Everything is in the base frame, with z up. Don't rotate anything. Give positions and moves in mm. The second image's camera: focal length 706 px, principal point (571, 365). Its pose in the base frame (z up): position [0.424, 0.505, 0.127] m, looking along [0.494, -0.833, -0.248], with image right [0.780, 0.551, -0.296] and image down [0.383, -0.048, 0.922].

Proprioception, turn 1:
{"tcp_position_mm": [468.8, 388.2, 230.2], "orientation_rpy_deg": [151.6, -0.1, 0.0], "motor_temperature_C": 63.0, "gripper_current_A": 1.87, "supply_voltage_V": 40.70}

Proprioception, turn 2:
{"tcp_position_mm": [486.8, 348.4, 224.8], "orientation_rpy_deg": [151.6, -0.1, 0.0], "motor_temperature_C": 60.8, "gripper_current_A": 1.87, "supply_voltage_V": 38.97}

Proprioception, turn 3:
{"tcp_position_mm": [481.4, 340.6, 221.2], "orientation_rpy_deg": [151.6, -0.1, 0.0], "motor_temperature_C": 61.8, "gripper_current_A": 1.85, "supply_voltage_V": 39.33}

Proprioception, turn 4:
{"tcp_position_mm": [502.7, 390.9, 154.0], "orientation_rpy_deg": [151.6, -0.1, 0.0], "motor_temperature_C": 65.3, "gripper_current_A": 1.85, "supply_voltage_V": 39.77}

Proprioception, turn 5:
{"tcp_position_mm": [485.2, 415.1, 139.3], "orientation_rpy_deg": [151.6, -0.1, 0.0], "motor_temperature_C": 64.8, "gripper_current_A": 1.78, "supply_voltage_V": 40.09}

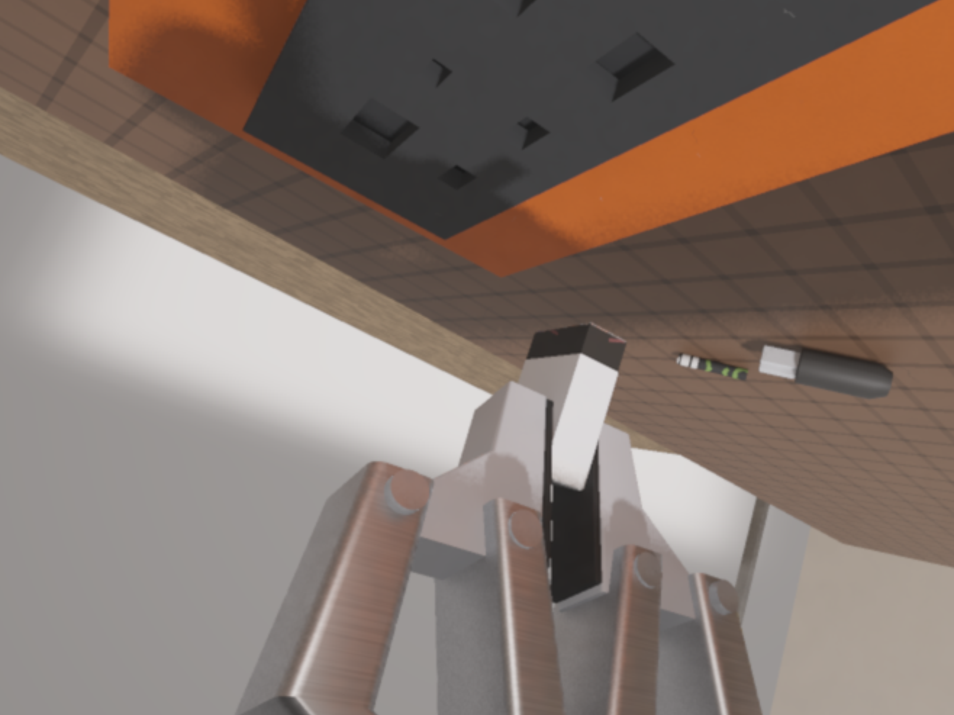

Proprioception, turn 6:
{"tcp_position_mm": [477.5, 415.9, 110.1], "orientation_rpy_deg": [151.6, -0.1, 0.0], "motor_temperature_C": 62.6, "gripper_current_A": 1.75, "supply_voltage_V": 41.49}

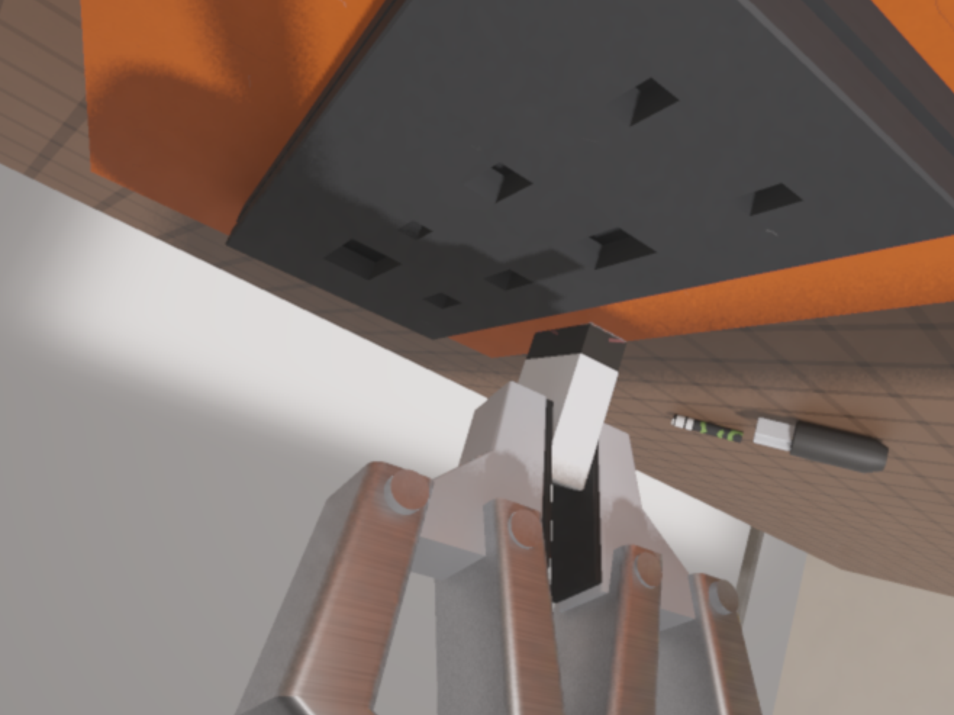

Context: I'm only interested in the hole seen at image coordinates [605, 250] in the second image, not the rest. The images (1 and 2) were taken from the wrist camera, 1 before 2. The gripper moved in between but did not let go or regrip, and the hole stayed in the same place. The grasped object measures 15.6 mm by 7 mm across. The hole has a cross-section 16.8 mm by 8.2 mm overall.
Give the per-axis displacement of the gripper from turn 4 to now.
[-25.2, 25.0, -43.9]
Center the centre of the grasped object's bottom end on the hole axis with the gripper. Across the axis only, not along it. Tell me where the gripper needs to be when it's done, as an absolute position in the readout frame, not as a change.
[477.2, 415.8, 110.1]
